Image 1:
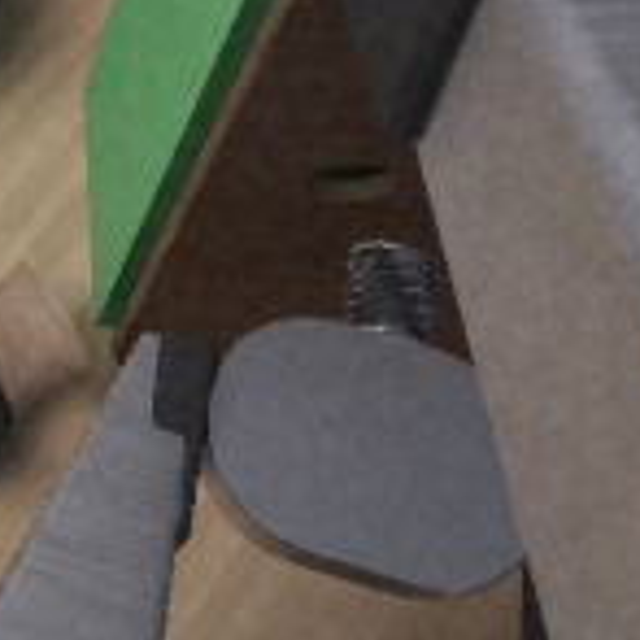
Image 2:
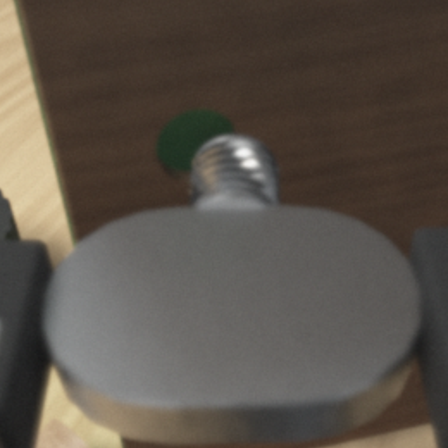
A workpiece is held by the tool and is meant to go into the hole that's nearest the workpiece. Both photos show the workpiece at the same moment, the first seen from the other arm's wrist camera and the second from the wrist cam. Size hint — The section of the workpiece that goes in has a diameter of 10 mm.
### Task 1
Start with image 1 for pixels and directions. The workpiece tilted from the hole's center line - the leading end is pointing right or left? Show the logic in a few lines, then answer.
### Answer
Leading end at (394, 257)
30 mm back along its center line: (357, 532)
If it were straight, that would be at (435, 540)
The difference has a component of 77.0 px left
At about 10.24 px/mm, that's 77.0 / 10.24 = 7.5 mm
Its tail end leans asin(7.5 / 30) = 14° that way, so its leading end points right
=> Right
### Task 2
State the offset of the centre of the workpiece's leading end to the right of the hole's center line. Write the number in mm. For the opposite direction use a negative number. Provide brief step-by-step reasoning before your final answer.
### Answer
Leading end at (394, 257), hole at (352, 183)
Gap along the axis ≈ 9.9 mm
Pushed straight in, it lands at (382, 174)
Its miss has a component of 31.2 px right
Scale that way ≈ 9.15 px/mm
Offset = 31.2 / 9.15 = 3.4 mm
=> 3.4
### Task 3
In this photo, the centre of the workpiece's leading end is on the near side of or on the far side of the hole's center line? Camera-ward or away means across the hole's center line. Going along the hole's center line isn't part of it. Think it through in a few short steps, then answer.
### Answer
Image 1: leading end at (394, 257), hole at (352, 183)
Image 2: leading end at (235, 168), hole at (197, 147)
Let g be the gap along the axis, d the offset away from image 1's camera, and s the offset to the right in image 1
s ≈ 3.4 mm
In image 1 it looks 8.4 mm out along the axis: 0.92 g + 0.4 d = 8.4
In image 2 it looks 3.6 mm out along the axis: 0.55 g + 0.83 d - 0.08 s = 3.6
Solving: g = 10.0 mm, d = -1.9 mm
=> Near side
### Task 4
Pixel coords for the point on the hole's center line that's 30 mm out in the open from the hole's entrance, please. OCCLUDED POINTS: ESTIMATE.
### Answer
(388, 448)
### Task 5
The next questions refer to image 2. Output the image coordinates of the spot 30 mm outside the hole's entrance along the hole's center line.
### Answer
(256, 310)
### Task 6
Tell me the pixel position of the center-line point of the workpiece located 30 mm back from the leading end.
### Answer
(231, 383)
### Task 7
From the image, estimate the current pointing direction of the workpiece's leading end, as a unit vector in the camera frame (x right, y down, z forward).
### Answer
[0.00, -0.76, 0.65]
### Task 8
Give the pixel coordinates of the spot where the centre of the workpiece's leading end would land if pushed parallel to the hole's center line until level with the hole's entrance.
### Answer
(216, 123)
